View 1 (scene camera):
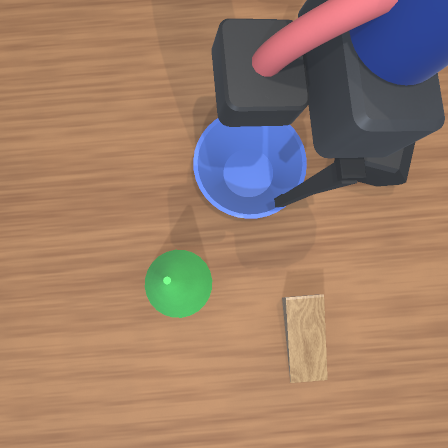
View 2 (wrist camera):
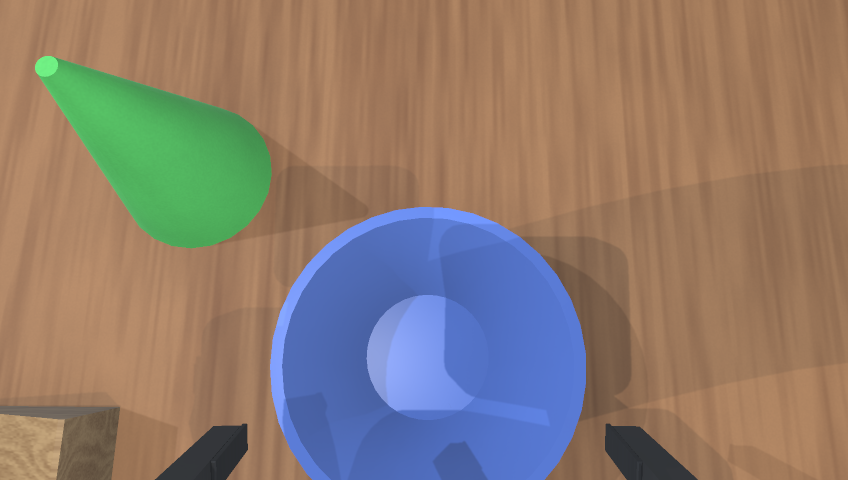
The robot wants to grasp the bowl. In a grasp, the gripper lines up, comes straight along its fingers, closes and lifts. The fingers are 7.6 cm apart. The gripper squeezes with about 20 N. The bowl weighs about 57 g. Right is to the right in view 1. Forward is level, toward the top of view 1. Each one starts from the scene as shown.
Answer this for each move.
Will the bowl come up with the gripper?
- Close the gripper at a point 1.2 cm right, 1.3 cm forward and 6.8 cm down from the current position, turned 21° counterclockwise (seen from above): No.
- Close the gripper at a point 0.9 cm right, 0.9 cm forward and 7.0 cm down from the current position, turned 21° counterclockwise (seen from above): No.
